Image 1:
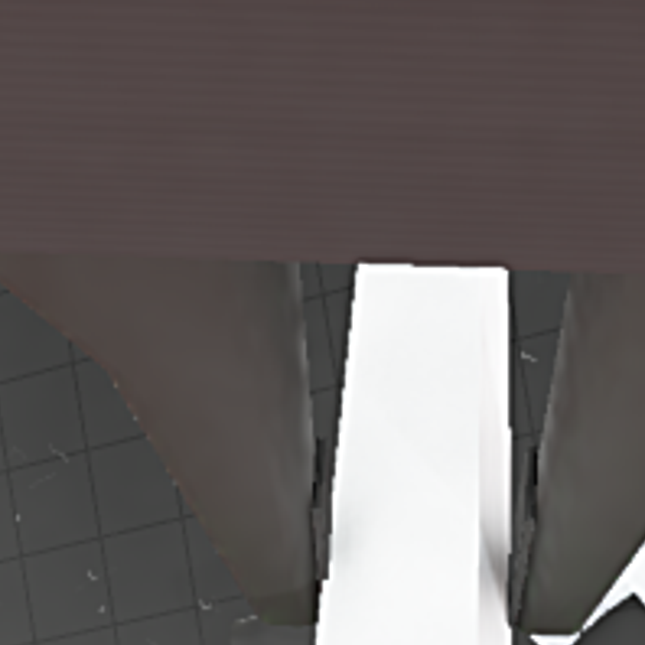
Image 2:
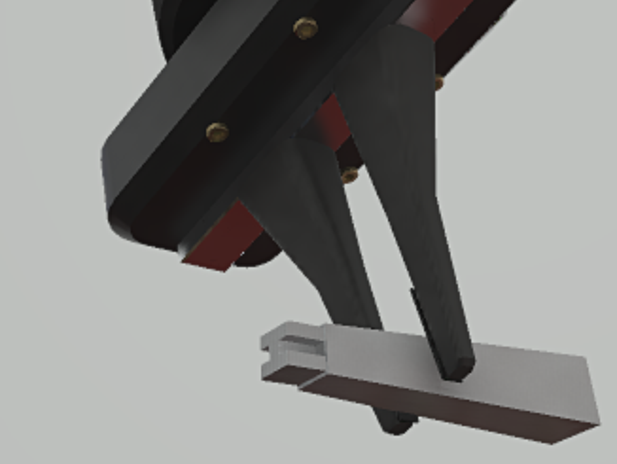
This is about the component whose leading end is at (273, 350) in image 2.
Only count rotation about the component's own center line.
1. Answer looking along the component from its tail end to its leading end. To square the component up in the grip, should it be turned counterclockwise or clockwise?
Clockwise
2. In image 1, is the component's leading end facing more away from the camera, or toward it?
Away
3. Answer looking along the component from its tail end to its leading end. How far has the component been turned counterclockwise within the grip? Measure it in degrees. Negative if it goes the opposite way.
15.3
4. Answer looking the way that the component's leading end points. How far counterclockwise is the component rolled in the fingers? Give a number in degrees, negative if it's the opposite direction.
15.3
